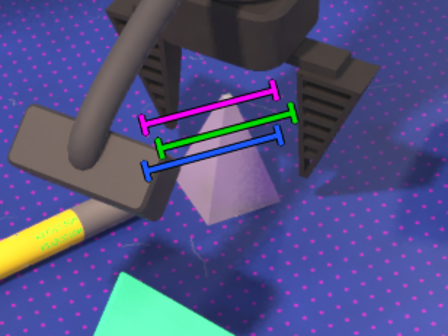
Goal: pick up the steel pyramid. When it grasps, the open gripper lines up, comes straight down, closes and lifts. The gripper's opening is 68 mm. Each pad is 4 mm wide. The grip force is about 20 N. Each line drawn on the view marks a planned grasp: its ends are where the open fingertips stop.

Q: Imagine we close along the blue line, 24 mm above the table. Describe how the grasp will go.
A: It's held firmly, and lifts cleanly.
